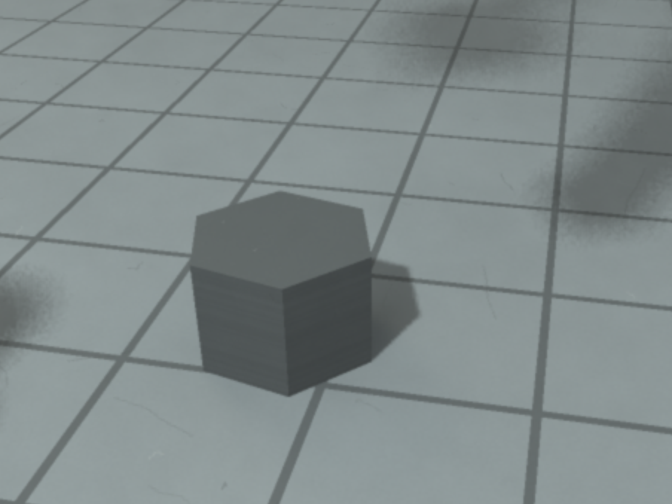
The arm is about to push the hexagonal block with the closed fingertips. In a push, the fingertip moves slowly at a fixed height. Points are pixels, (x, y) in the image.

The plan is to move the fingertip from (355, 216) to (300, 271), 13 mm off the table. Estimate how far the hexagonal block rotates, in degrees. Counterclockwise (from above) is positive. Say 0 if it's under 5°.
0
